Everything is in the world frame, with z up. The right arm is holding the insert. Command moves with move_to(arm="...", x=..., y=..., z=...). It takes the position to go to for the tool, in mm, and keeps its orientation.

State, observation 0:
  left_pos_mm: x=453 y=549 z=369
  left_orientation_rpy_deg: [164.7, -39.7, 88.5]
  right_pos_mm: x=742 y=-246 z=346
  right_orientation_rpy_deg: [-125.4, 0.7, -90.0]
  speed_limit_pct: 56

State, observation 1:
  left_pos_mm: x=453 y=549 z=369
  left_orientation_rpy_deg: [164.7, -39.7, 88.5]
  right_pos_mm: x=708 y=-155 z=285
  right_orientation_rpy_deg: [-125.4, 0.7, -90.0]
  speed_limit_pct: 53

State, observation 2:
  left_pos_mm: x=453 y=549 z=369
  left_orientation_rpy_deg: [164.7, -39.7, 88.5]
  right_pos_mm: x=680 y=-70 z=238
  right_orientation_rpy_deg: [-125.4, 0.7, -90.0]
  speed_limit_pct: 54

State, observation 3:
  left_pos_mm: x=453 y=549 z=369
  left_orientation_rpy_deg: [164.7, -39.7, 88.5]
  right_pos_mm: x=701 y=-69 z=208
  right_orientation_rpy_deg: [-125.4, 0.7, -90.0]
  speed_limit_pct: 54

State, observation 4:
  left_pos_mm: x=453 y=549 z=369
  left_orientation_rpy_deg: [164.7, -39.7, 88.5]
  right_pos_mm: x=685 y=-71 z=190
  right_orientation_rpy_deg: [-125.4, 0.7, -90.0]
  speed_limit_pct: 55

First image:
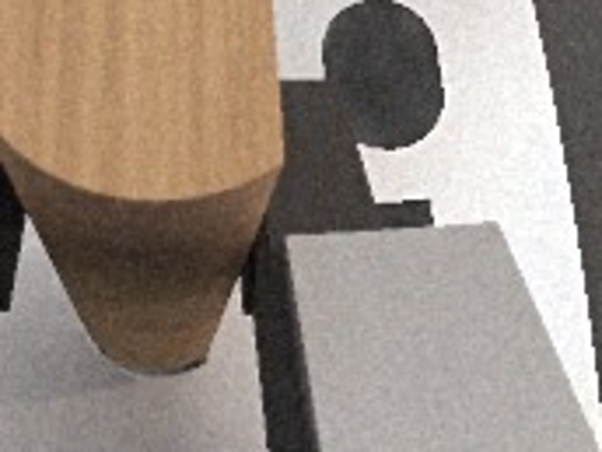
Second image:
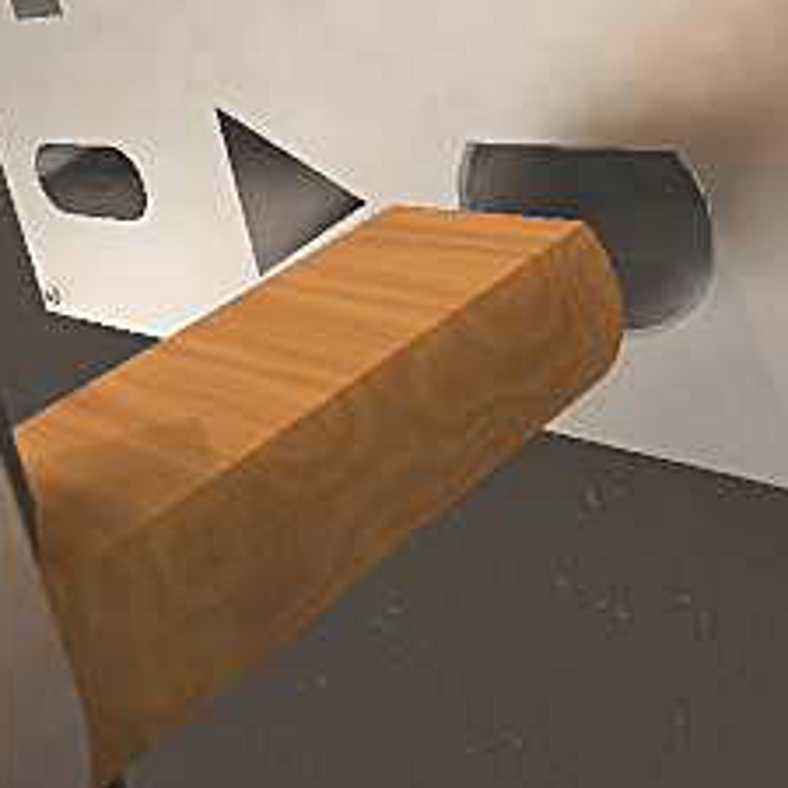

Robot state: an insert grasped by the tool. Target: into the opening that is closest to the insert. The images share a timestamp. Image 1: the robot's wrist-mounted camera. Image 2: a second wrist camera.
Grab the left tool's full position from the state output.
x=453 y=549 z=369

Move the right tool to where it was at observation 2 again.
move_to(arm="right", x=680, y=-70, z=238)

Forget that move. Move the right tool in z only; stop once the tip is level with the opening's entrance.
move_to(arm="right", x=685, y=-71, z=168)

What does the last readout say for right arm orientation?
[-125.4, 0.7, -90.0]
